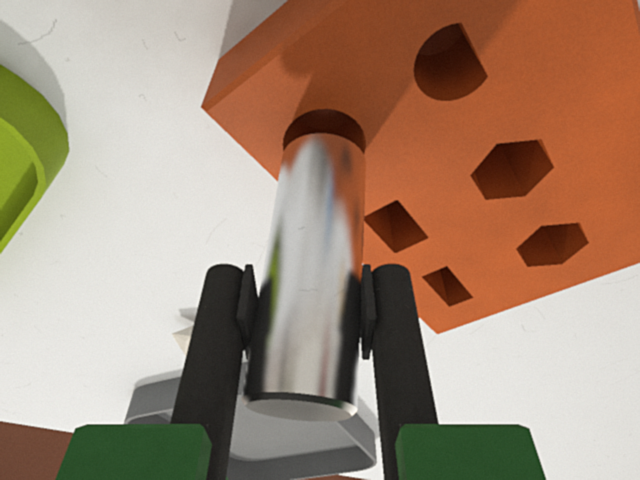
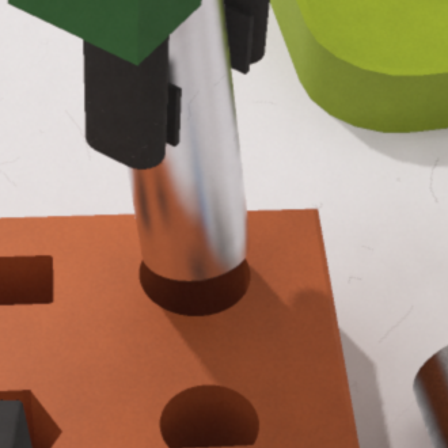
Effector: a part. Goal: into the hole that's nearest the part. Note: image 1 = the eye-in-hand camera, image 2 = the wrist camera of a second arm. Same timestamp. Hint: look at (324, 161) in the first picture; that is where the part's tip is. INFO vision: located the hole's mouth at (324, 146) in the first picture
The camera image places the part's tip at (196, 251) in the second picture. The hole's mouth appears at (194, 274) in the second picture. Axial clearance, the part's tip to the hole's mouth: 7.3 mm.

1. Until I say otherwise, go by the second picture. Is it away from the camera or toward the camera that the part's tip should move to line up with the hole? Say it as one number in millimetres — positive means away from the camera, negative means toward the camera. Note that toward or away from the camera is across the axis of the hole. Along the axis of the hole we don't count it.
0.0
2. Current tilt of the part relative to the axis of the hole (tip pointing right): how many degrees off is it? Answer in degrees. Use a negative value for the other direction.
8
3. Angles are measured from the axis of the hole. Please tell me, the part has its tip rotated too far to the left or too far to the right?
Too far to the right.
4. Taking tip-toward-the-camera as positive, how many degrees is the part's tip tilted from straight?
11 degrees
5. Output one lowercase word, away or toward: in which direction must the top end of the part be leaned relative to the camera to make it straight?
toward
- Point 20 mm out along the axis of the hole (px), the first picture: (324, 191)
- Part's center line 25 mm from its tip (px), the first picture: (316, 237)
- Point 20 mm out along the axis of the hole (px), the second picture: (197, 209)
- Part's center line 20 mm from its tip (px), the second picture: (185, 172)
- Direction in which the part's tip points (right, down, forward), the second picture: [0.06, 0.77, 0.63]
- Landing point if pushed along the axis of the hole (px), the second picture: (195, 274)
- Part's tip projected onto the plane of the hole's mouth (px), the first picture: (324, 146)
